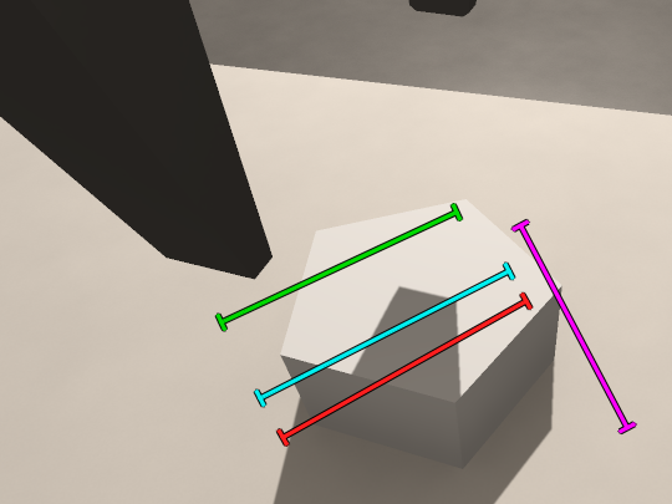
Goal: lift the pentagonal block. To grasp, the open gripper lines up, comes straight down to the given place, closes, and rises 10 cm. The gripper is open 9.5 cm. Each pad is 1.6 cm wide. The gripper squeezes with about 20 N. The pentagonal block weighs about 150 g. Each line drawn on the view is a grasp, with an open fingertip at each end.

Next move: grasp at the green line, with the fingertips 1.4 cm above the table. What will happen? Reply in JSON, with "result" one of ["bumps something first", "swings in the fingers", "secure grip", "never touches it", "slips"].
{"result": "slips"}
